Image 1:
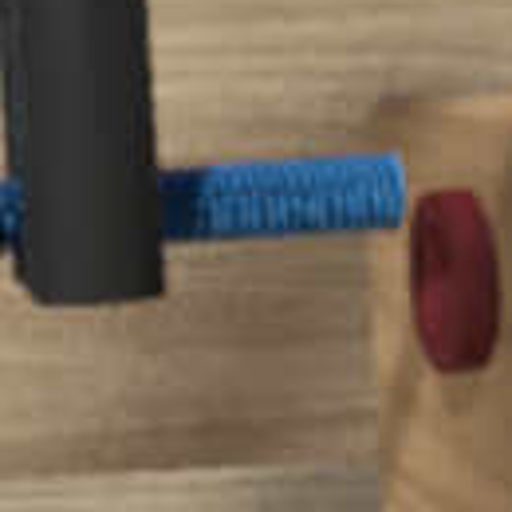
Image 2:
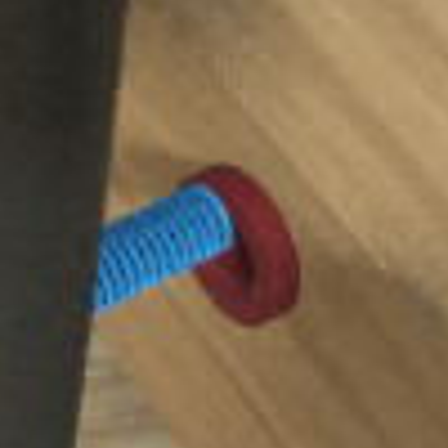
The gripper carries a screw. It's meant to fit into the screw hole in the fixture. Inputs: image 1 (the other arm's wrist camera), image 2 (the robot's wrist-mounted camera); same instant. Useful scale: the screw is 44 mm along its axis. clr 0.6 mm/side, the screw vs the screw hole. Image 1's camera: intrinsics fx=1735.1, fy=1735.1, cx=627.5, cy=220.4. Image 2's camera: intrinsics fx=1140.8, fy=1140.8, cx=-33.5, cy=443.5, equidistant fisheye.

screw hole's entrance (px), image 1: x=434, y=282
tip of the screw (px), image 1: x=395, y=191
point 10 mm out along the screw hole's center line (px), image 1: x=336, y=291
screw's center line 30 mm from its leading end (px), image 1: x=79, y=213
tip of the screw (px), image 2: x=210, y=216
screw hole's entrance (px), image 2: x=221, y=252
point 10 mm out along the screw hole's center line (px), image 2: x=147, y=289
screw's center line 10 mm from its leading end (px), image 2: x=130, y=255
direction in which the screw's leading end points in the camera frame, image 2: [0.87, -0.45, 0.19]
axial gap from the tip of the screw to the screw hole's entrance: 4 mm
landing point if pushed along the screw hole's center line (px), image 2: x=237, y=203
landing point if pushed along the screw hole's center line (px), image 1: x=430, y=189
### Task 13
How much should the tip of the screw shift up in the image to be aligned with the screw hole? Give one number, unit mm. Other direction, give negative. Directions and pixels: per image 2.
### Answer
-4
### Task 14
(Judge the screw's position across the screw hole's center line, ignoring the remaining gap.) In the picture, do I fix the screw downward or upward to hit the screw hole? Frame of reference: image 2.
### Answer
Fix it downward in the picture.
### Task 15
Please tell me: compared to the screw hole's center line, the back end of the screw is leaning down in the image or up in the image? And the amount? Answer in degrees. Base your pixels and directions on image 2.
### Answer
0 degrees
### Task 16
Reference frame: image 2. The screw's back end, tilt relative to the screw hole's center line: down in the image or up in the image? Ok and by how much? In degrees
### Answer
0 degrees
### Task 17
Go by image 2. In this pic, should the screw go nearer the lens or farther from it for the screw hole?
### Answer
Farther
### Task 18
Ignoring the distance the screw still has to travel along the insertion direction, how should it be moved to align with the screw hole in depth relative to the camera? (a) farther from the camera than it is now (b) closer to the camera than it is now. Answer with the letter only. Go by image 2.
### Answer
a
